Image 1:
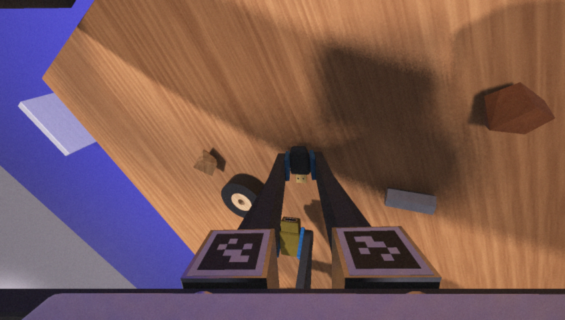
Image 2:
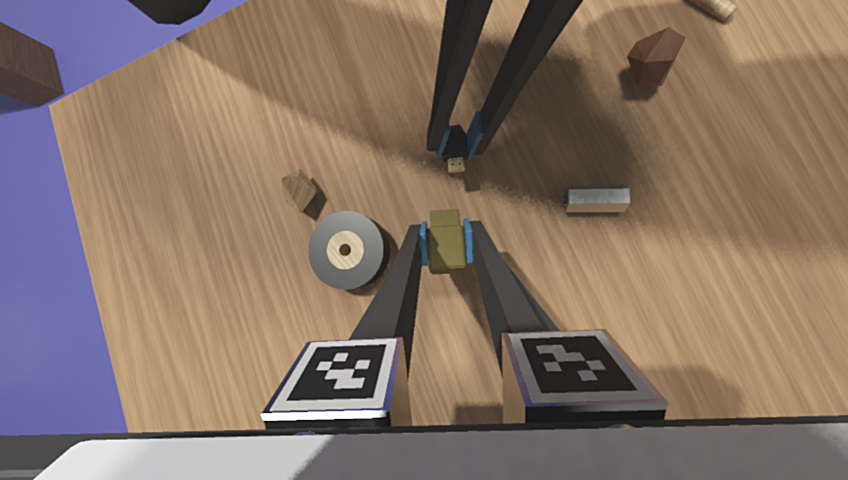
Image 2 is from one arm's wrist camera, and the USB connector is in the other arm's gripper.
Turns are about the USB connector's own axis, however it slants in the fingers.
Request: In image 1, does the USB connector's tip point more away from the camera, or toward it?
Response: away
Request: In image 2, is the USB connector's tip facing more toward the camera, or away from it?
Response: toward
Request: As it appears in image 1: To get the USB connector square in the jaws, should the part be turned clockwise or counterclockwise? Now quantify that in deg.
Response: 17° counterclockwise
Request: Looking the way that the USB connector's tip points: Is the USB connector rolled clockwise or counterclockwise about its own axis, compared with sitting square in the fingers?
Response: clockwise
